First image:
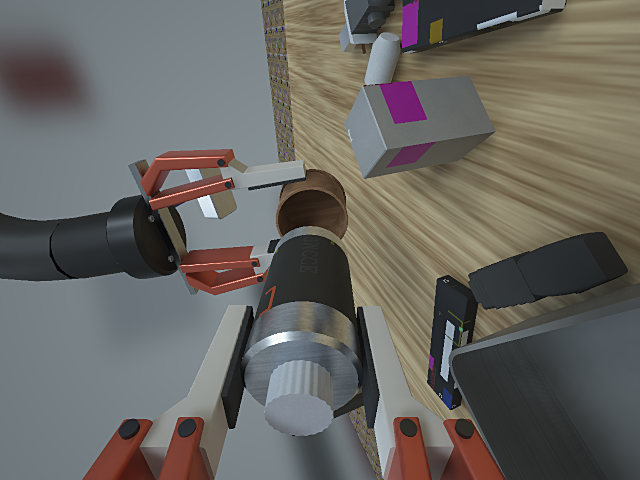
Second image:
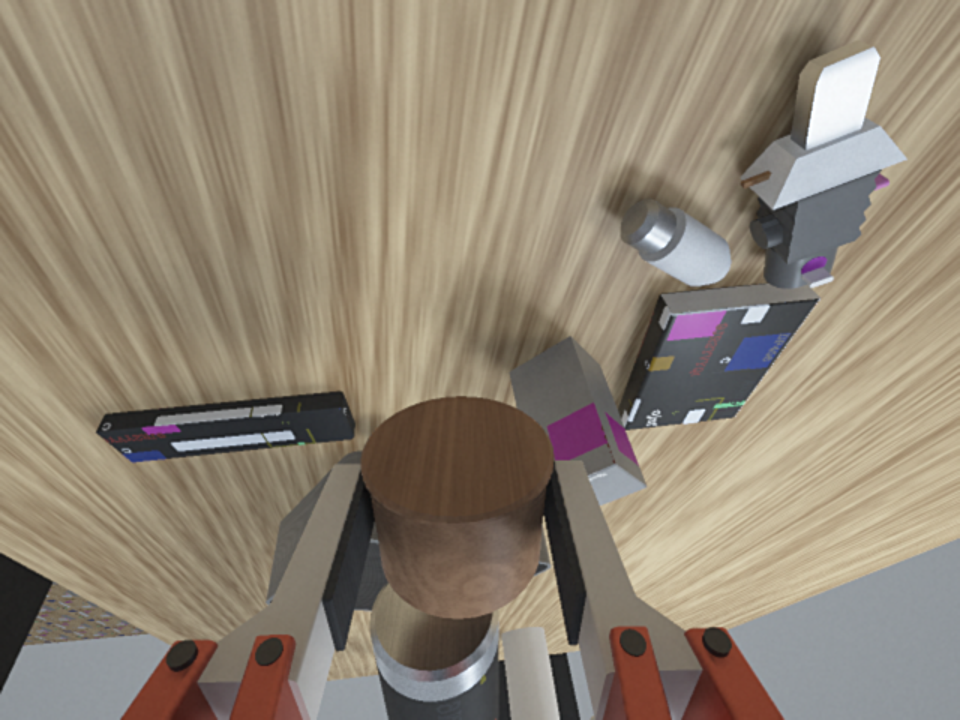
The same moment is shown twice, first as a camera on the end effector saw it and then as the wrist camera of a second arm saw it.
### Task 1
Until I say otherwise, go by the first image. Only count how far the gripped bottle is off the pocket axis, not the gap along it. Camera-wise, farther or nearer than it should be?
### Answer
Farther
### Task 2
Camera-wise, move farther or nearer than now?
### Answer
Nearer
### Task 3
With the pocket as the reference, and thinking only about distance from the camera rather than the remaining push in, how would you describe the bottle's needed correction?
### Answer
Closer to the camera
